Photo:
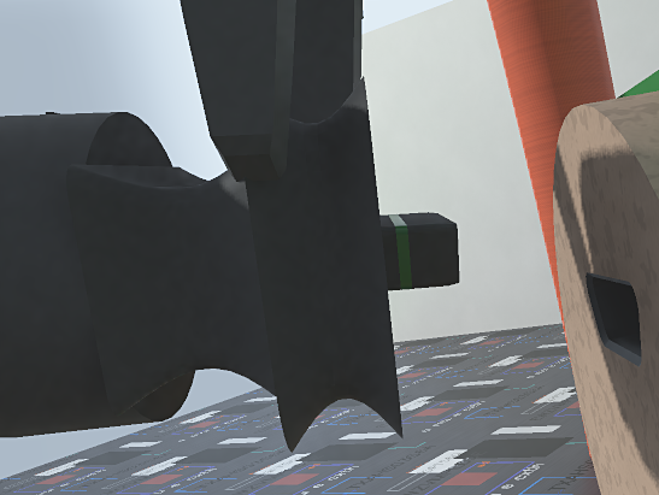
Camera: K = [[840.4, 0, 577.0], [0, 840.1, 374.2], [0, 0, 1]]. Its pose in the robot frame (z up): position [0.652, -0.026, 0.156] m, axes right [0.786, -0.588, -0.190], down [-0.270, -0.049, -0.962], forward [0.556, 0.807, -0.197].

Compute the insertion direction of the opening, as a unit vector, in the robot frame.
[0.90, -0.44, 0.00]
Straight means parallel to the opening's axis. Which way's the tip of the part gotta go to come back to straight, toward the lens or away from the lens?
Toward
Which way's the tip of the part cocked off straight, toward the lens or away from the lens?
Away
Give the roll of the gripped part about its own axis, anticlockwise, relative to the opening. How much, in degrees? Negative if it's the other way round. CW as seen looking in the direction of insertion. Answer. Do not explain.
-4
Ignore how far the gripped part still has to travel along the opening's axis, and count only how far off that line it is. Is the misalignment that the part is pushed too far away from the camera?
No
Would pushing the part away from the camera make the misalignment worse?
No
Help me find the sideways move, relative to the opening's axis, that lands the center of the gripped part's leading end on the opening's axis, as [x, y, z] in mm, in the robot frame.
[3.3, 6.8, -16.1]
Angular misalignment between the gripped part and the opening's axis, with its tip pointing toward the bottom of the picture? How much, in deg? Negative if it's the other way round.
7
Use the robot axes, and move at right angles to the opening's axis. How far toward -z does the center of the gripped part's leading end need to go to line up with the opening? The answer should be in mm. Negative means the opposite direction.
16.1
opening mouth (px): [613, 316]
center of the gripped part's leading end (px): [448, 246]
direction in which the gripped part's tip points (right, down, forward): [0.97, -0.11, 0.22]
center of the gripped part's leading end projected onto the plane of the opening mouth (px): [604, 214]
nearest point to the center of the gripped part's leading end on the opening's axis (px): [469, 348]
